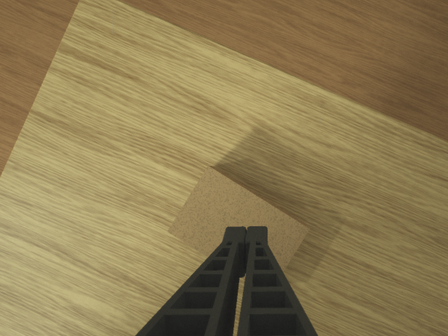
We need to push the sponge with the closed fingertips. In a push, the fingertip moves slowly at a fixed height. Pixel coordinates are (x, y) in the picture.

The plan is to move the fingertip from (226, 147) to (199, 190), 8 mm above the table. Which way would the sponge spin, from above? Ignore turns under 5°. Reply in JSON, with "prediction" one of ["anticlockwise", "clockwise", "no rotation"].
{"prediction": "anticlockwise"}
